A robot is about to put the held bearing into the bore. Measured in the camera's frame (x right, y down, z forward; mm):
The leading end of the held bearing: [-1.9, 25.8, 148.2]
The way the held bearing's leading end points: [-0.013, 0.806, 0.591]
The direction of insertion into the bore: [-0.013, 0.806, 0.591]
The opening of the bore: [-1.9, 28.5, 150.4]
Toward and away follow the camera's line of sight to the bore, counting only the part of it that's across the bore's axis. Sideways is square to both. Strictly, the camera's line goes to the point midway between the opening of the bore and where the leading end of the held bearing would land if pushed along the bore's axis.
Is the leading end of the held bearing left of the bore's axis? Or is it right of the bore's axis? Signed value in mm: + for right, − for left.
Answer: 0.0

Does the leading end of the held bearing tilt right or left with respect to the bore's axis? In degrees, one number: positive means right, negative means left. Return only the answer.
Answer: 0

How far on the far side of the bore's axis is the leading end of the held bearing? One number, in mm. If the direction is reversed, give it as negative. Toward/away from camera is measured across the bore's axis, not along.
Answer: -0.1

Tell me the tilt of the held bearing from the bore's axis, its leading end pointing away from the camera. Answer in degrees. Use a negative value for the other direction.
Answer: 0
